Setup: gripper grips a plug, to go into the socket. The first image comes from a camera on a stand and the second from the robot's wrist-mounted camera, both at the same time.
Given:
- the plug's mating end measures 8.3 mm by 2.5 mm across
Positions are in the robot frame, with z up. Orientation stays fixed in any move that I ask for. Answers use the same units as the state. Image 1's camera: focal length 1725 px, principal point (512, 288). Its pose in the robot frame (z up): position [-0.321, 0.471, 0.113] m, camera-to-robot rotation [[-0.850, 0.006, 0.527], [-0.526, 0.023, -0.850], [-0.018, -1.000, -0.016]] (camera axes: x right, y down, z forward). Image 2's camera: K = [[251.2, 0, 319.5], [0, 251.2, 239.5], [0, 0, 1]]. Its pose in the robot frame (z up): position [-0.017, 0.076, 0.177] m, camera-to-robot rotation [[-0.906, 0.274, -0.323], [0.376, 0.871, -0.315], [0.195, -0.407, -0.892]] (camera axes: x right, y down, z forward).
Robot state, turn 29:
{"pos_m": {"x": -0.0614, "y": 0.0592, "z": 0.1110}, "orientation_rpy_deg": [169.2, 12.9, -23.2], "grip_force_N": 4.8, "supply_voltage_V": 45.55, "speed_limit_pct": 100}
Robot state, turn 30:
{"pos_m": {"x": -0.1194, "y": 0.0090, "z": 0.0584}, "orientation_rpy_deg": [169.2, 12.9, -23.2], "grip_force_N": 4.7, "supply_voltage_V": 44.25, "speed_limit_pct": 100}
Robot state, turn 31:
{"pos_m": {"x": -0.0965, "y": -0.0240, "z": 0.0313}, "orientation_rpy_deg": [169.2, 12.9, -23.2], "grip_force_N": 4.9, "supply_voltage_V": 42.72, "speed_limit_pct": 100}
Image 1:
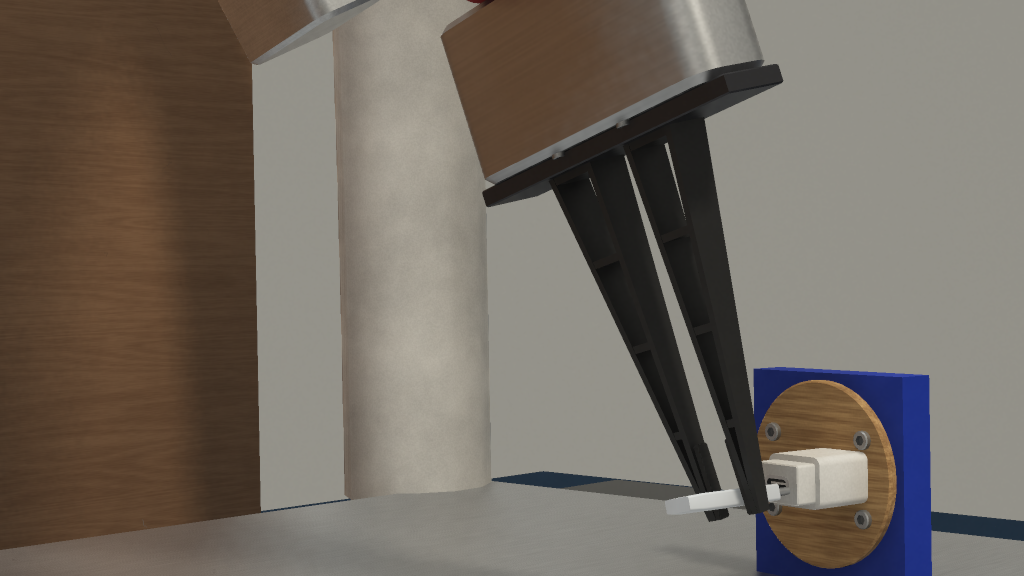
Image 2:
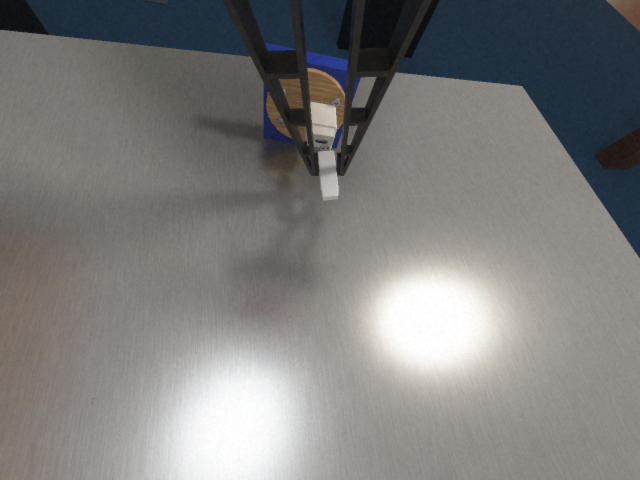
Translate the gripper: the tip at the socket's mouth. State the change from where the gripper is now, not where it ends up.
{"x": 0.0029, "y": -0.0032, "z": 0.0022}
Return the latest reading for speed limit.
100%
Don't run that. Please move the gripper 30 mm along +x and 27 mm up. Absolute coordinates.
{"x": -0.0665, "y": -0.0240, "z": 0.0583}
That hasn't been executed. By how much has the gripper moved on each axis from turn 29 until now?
{"x": -0.0351, "y": -0.0832, "z": -0.0797}
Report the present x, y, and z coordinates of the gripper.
{"x": -0.0965, "y": -0.0240, "z": 0.0313}
